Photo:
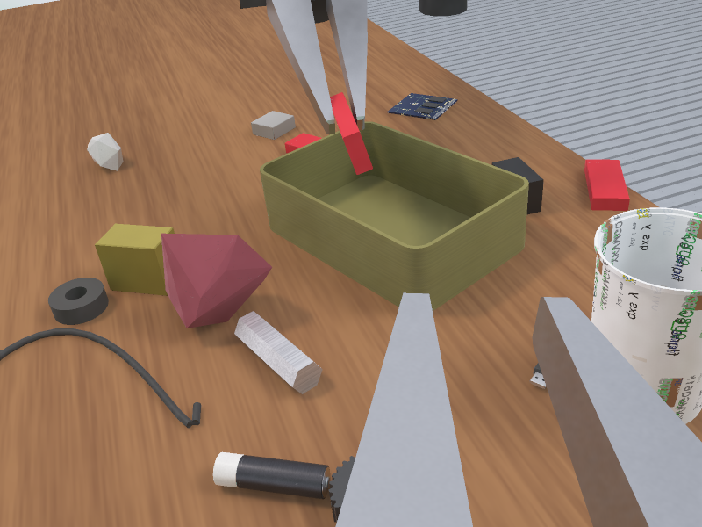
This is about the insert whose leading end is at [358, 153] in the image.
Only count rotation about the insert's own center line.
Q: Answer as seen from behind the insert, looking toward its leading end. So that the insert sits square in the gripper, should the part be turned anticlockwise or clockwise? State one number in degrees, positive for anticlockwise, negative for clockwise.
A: 15

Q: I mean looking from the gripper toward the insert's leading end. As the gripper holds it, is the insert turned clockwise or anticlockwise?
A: clockwise

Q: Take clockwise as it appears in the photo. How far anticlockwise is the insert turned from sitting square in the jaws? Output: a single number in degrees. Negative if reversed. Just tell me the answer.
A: 15
